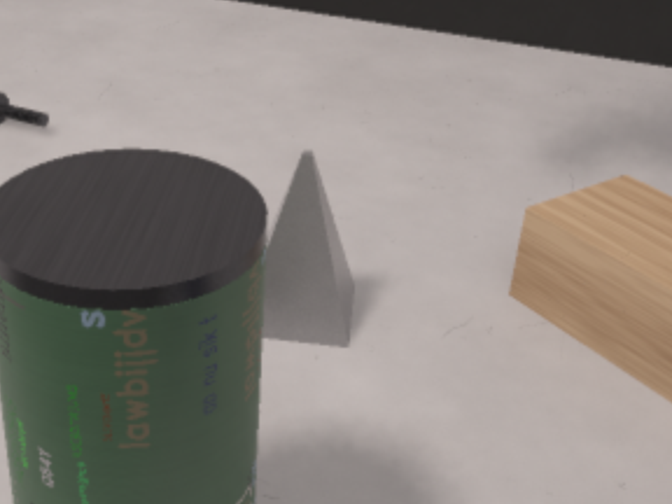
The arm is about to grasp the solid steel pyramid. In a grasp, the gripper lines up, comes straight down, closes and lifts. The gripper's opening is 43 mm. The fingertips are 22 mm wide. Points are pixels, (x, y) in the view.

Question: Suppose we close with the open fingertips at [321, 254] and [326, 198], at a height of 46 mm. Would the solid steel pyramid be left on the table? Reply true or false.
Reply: false
